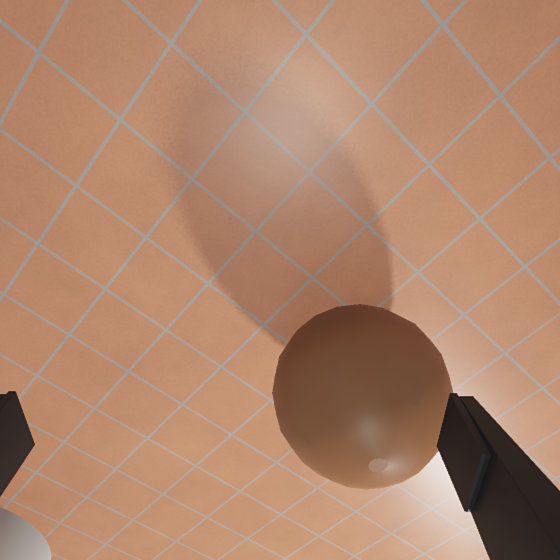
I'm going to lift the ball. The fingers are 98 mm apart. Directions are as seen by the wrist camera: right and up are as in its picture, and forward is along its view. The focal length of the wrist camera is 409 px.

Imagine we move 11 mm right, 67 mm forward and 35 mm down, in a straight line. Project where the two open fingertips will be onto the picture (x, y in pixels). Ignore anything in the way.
(158, 448) and (403, 449)

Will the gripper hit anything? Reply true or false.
true
